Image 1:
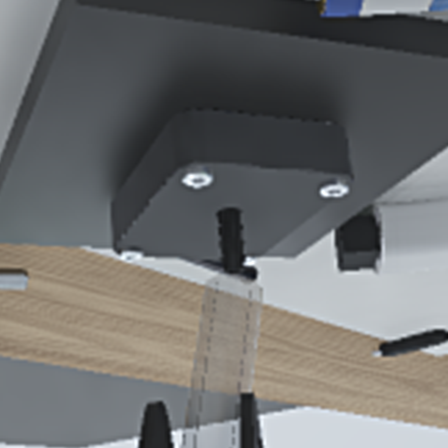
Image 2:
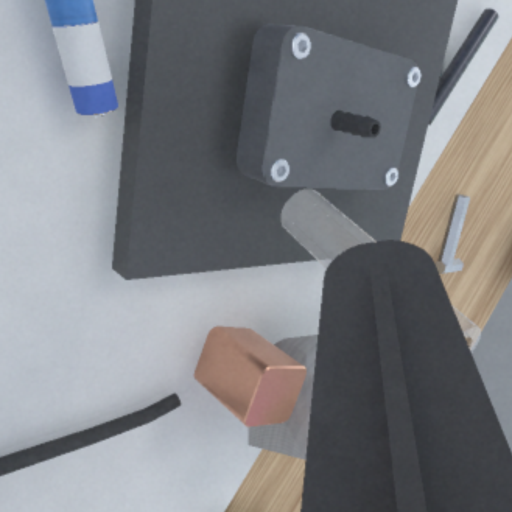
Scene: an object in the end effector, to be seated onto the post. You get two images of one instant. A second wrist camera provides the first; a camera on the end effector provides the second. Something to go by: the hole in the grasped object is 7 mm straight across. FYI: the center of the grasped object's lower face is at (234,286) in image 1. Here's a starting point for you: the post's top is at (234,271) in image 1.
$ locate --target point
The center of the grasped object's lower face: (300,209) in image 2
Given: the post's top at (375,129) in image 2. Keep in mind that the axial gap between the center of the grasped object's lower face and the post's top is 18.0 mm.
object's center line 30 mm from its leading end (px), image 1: (214,434)
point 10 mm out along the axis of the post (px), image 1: (238,309)
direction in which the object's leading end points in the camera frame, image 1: [0.15, -0.89, 0.44]
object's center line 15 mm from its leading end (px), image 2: (338,244)
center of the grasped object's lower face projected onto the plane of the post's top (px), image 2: (255,190)
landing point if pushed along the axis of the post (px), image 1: (226,203)

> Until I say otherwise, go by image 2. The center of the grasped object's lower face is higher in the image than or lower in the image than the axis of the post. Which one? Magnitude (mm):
lower, 25.9 mm

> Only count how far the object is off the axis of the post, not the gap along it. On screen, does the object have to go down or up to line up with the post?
Up

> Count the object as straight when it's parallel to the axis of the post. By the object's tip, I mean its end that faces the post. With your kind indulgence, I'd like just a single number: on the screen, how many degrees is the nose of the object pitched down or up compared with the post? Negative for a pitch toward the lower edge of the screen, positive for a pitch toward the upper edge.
+14°

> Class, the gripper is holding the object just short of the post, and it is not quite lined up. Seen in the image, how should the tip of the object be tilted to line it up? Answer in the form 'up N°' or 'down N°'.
down 14°

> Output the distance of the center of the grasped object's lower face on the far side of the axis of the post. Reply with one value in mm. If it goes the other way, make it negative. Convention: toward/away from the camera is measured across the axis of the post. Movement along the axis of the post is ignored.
-38.1

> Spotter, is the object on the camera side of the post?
Yes

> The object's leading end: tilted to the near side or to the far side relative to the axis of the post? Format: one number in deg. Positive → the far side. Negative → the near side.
0
